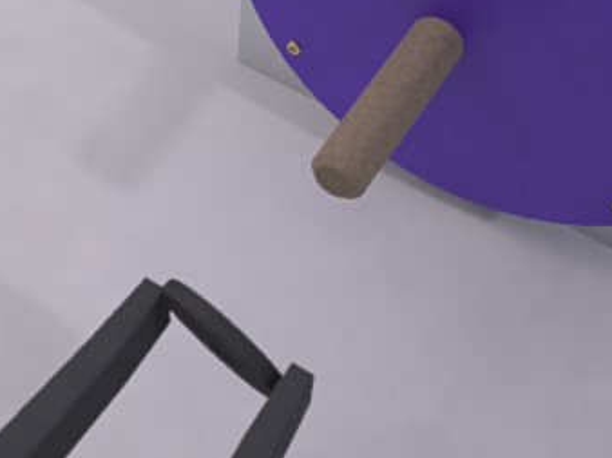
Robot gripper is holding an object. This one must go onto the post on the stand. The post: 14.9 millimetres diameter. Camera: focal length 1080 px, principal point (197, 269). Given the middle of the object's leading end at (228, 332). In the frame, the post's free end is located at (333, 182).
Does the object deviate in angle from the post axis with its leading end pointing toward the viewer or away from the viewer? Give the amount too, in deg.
17° toward
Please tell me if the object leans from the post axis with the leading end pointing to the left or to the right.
right
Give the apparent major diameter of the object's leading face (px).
160
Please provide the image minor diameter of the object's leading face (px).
20
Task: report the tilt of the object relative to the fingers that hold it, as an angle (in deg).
14
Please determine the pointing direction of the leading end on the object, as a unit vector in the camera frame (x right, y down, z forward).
[0.68, -0.72, 0.14]
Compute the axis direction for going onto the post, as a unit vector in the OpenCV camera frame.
[0.55, -0.72, 0.43]
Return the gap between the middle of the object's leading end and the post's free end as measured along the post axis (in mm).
48
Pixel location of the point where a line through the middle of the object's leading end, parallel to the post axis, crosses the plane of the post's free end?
(335, 185)
